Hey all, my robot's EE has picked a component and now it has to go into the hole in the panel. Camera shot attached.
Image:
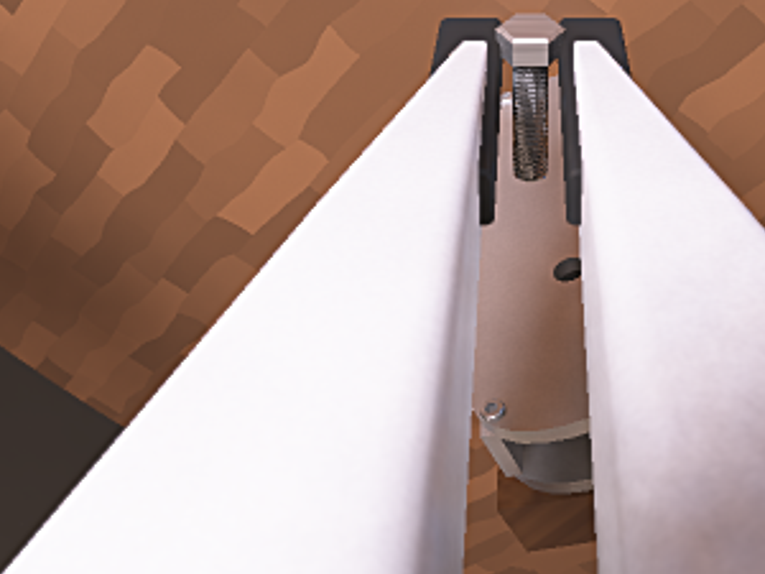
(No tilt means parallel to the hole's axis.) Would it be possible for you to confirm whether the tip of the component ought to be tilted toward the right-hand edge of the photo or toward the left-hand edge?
It ought to be tilted toward the right-hand edge.
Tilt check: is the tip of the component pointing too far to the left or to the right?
left
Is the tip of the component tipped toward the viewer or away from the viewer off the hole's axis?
away
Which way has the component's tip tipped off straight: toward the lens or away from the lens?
Away from the lens, by 4°.
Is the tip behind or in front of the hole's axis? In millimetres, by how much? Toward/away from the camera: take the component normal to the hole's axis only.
0 mm
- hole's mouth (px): (569, 269)
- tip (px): (530, 172)
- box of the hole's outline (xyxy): [553, 257, 585, 281]
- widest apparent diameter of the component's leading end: 34 px
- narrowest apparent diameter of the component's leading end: 20 px
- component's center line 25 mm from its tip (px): (530, 44)
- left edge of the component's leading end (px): (513, 175)
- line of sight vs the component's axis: 53°
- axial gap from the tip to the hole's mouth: 24 mm
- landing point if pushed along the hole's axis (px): (570, 268)
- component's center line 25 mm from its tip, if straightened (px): (481, 50)
